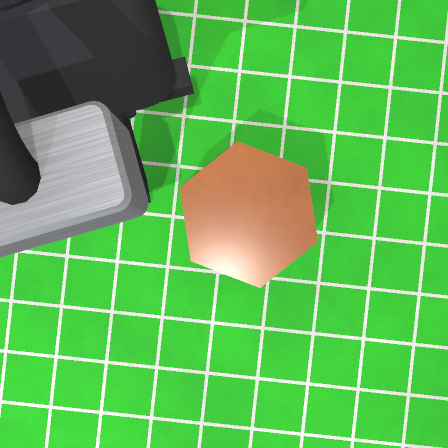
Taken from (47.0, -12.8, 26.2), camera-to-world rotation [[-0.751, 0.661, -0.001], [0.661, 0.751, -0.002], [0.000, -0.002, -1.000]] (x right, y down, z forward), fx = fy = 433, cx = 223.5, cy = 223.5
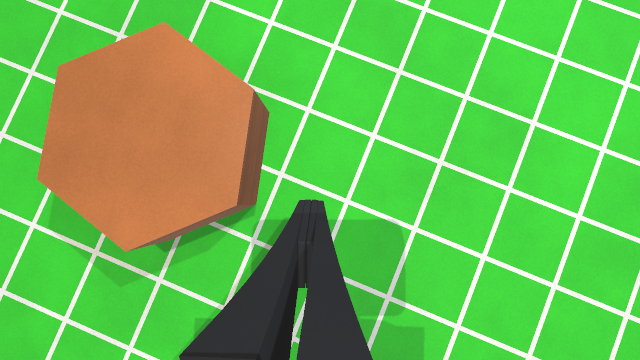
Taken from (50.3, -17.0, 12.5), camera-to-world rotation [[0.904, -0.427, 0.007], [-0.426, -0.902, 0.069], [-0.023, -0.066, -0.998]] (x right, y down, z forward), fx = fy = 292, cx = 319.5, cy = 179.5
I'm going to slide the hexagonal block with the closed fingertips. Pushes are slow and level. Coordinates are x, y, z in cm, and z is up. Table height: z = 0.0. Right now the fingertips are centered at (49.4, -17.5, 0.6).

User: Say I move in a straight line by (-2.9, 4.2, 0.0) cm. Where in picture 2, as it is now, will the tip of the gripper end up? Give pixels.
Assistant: (205, 155)

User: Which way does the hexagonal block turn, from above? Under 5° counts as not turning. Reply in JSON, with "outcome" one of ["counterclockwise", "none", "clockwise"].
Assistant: {"outcome": "none"}
